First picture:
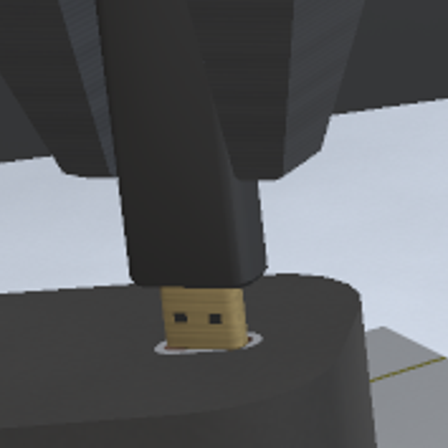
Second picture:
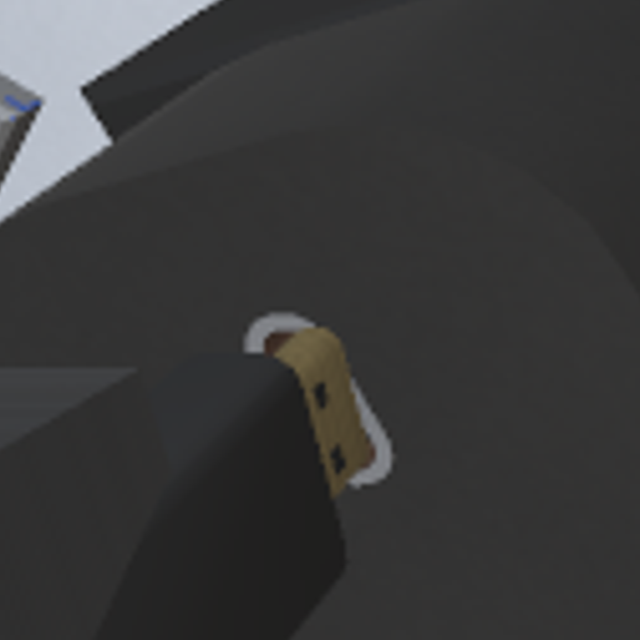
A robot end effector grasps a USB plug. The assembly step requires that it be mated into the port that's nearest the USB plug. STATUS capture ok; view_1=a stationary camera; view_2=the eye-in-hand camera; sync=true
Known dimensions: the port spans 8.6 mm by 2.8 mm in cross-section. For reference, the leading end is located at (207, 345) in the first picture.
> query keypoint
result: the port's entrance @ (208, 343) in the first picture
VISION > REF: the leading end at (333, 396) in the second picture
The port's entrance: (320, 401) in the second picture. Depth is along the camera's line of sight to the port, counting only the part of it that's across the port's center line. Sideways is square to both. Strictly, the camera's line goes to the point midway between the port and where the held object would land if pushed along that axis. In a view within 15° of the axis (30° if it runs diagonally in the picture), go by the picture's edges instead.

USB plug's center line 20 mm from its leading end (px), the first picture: (184, 152)
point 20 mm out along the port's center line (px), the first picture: (185, 151)
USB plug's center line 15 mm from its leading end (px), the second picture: (186, 554)
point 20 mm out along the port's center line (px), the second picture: (114, 621)
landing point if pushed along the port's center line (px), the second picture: (334, 395)
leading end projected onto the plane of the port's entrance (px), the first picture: (208, 346)

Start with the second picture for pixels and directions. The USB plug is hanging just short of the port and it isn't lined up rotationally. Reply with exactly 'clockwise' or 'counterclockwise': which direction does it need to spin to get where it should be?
counterclockwise

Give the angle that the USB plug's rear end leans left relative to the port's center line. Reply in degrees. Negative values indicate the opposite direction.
0.0

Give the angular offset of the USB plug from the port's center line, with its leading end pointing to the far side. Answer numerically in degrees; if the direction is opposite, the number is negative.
0.0

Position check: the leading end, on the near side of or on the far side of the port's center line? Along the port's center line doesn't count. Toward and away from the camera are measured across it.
near side

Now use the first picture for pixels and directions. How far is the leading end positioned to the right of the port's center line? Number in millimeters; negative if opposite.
-0.1
